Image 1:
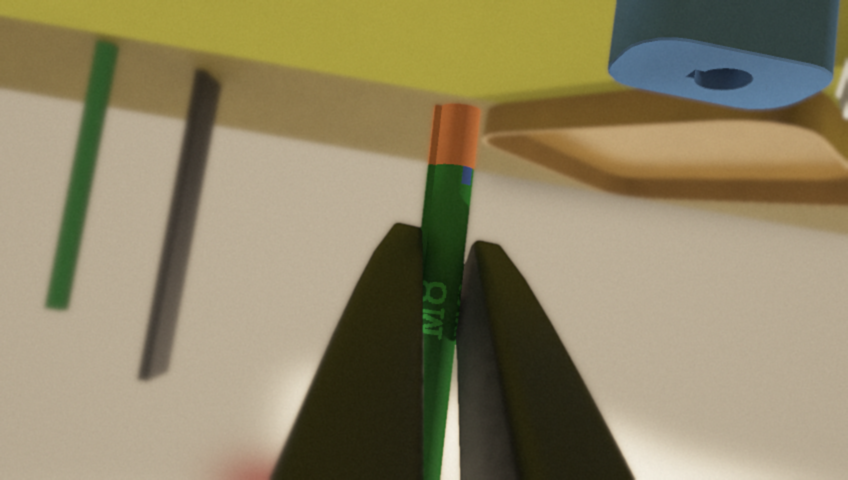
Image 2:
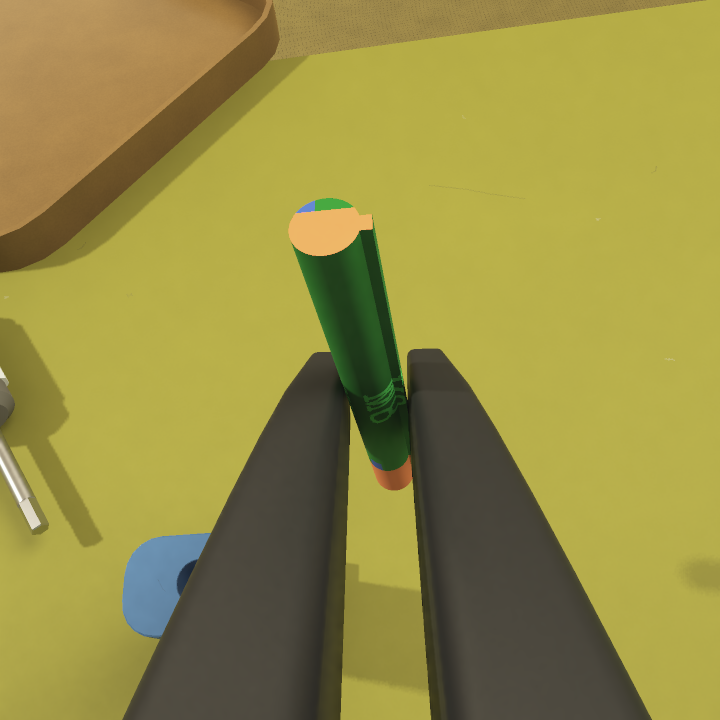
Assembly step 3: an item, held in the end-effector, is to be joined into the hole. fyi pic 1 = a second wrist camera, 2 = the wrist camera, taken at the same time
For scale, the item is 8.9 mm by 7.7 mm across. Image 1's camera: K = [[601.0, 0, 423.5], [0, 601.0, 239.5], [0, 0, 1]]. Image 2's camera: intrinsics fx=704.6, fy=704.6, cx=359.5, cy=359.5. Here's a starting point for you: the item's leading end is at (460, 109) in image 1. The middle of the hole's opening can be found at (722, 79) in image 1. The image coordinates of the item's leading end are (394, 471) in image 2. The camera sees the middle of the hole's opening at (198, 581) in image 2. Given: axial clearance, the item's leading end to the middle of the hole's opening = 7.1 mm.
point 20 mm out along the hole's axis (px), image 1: (710, 196)
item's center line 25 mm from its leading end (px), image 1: (446, 240)
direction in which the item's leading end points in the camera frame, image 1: [0.11, -0.99, 0.05]
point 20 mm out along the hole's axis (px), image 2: (165, 565)
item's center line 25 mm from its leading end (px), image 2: (380, 421)
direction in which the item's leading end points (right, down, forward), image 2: [0.14, 0.48, 0.87]
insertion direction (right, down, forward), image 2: [0.08, 0.42, 0.90]
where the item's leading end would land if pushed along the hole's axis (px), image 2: (395, 481)
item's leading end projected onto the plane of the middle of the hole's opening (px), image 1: (466, 73)
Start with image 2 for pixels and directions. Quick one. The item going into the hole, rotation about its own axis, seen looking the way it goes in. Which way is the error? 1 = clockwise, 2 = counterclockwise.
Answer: 1
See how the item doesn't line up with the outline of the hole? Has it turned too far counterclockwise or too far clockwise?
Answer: clockwise
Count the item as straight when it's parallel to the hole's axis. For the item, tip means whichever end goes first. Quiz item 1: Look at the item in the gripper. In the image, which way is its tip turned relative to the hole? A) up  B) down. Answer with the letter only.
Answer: B
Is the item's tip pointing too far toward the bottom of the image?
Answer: Yes
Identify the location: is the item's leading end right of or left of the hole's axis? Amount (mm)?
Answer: 39.8 mm right
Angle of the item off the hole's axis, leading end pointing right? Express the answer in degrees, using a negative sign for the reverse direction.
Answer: 3
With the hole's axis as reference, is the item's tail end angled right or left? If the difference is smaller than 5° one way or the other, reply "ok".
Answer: ok
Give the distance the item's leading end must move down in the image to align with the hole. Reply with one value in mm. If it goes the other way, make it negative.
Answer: 19.6
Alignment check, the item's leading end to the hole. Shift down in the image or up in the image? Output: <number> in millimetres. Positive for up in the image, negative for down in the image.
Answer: -19.6
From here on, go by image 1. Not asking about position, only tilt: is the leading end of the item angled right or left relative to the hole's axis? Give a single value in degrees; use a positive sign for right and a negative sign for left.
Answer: -2
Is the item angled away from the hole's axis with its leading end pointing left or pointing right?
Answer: left
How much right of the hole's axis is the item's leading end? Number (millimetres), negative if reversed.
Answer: -44.1
